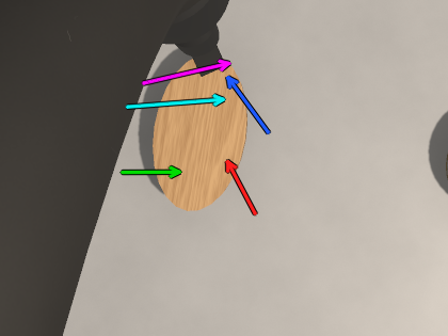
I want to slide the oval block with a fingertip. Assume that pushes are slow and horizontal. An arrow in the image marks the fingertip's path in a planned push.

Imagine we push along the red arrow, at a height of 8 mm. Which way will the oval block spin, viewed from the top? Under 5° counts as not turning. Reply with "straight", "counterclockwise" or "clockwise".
straight
